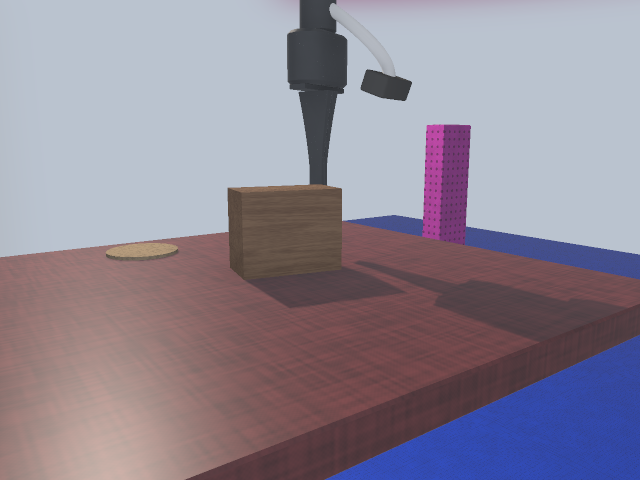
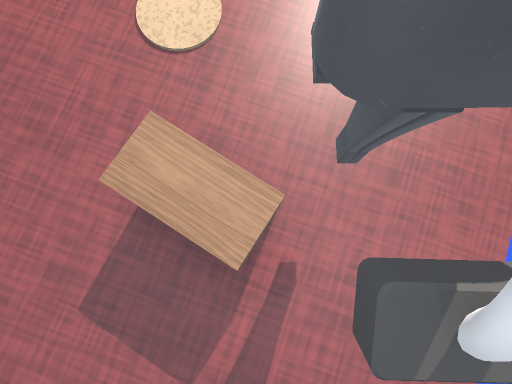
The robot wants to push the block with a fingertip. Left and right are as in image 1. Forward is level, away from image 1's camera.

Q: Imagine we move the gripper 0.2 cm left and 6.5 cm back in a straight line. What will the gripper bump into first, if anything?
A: The block
